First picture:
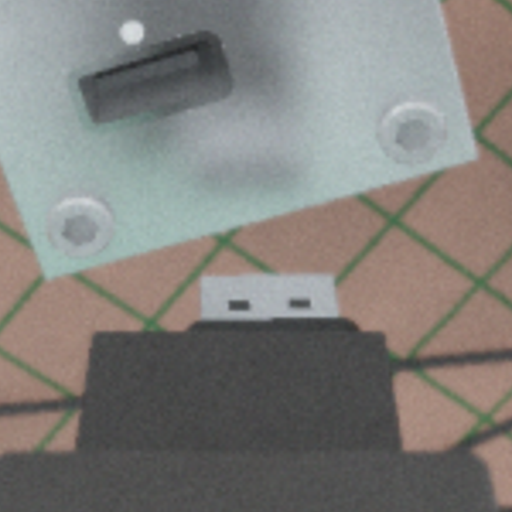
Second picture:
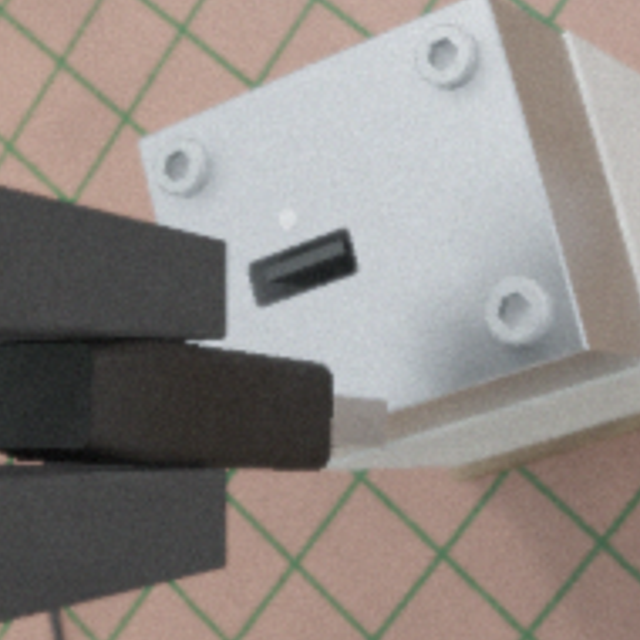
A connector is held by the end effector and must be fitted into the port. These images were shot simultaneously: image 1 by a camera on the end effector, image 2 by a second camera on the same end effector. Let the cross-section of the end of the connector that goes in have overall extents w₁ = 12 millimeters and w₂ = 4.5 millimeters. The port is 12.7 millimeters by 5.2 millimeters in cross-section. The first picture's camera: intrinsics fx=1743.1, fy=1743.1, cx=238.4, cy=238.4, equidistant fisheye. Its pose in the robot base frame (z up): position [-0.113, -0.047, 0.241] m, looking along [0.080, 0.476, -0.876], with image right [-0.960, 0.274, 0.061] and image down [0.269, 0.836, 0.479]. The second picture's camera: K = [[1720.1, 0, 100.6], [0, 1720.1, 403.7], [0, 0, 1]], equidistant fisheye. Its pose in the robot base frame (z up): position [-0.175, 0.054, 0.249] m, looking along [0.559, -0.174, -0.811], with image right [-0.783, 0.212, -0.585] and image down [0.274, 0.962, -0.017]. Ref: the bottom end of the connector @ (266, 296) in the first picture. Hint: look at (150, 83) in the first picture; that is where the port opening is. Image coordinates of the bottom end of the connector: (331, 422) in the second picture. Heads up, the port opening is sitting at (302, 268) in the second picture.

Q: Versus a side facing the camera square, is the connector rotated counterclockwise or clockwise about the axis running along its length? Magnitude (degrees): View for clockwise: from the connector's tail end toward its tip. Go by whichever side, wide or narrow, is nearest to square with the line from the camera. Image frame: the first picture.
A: clockwise, 5°

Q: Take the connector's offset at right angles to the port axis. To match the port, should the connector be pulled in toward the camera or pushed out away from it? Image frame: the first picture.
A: Pulled in

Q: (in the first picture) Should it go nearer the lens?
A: Yes

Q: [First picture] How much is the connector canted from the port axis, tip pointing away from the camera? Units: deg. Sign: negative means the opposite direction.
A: 2

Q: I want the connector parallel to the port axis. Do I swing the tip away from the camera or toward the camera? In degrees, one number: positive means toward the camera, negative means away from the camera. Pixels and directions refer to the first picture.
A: 2

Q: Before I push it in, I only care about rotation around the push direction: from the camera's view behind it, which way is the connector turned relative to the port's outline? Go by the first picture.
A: Clockwise

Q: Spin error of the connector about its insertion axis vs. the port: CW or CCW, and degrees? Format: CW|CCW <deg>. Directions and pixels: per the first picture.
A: CW 16
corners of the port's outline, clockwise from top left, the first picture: (75, 78), (208, 39), (224, 88), (93, 126)
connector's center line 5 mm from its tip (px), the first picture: (268, 323)
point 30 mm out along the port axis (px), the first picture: (156, 240)
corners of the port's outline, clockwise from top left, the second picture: (245, 263), (348, 224), (360, 273), (257, 310)
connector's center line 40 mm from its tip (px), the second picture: (62, 398)
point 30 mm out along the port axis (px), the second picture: (137, 240)
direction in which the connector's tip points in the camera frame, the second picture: [0.61, 0.05, 0.79]
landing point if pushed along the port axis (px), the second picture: (387, 423)
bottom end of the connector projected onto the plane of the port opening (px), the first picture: (257, 232)
